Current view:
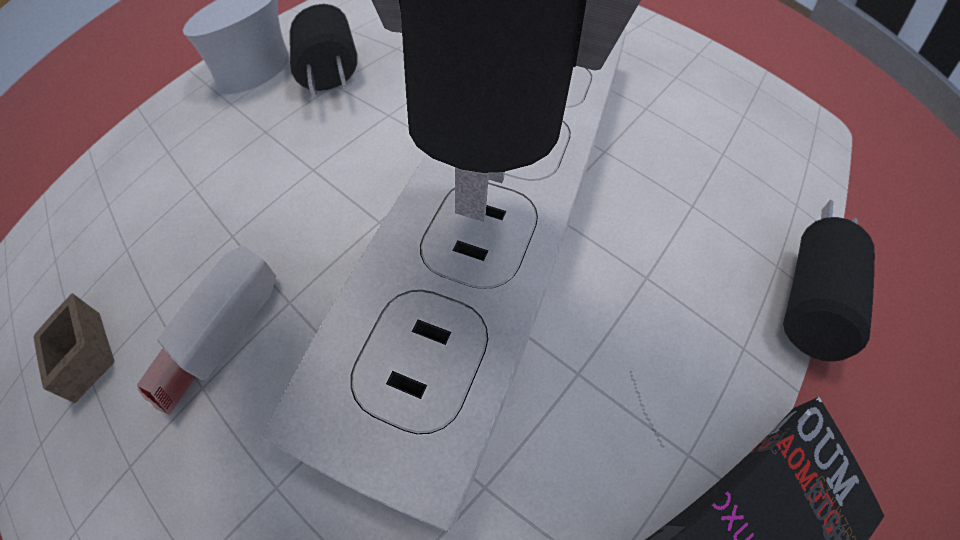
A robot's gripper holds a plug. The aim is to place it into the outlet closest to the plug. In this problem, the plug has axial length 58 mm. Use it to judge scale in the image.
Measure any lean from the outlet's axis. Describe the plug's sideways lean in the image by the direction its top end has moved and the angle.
Right, 2°
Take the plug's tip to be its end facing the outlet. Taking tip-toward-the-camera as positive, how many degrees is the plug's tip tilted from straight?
6 degrees
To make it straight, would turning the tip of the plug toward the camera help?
No
